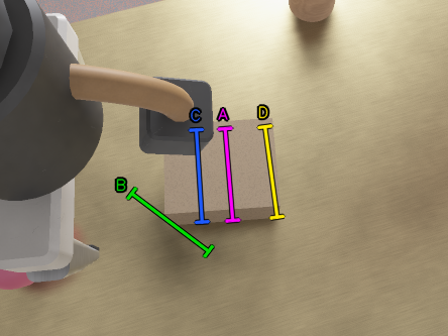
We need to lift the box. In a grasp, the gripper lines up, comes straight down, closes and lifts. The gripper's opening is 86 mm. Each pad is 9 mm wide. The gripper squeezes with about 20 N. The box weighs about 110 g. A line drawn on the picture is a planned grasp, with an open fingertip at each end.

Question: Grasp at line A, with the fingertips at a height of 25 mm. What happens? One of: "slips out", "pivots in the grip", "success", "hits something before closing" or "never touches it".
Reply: success
